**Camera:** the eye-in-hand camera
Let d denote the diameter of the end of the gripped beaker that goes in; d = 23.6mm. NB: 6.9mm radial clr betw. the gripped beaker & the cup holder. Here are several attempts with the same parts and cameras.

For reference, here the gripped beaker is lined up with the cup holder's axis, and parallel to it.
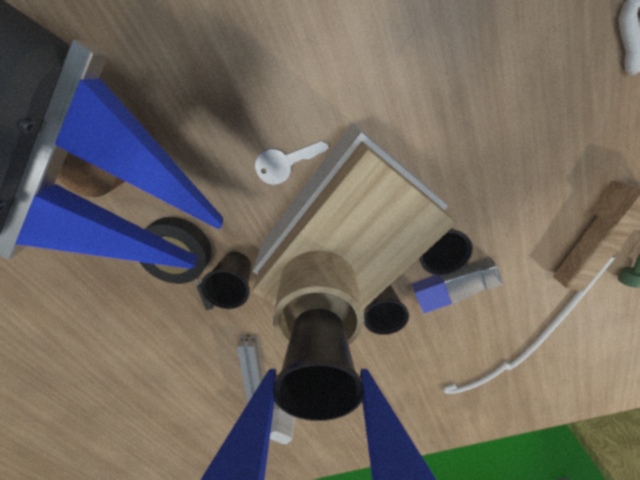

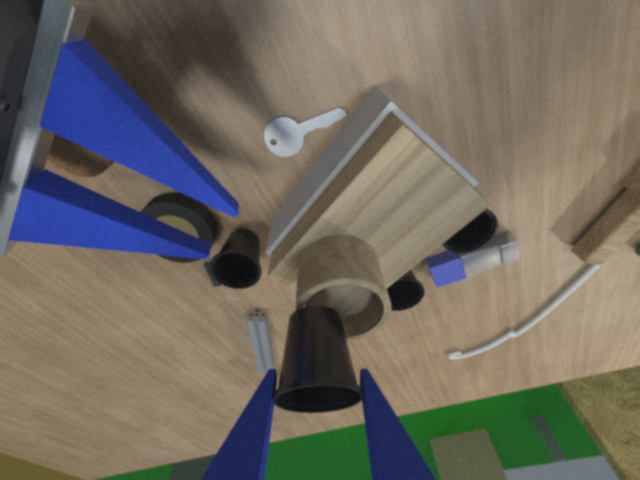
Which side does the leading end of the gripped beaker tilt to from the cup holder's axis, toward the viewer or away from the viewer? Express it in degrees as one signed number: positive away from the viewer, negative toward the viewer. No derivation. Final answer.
-9
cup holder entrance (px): (343, 313)
